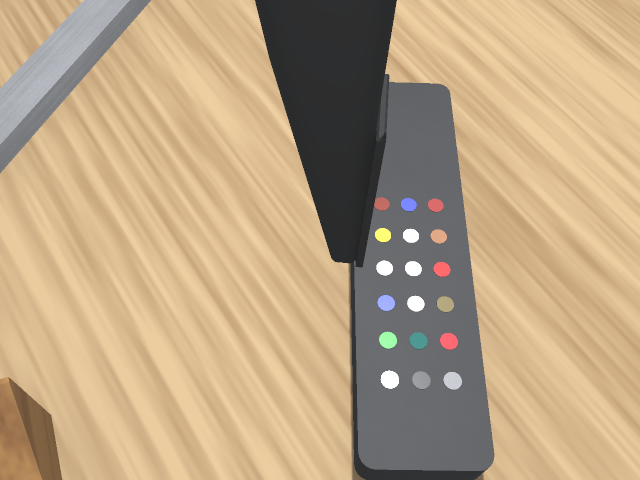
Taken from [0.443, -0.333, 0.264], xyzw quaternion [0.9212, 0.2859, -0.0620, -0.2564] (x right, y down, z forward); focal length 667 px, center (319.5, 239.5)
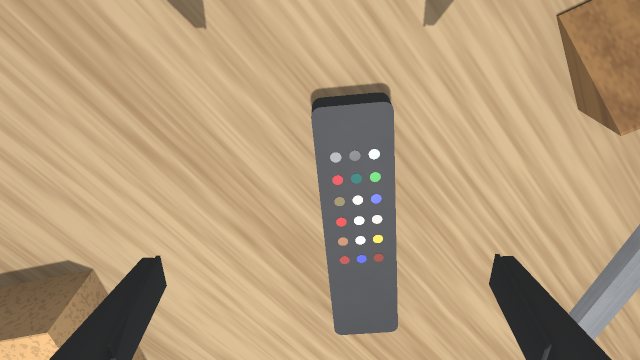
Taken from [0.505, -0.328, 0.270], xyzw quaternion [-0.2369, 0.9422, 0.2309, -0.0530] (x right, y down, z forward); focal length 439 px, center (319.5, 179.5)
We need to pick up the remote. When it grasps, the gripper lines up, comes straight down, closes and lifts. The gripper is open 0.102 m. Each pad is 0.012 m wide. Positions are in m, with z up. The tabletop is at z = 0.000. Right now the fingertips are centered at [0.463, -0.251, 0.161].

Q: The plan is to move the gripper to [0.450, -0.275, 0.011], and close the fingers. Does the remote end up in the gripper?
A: No
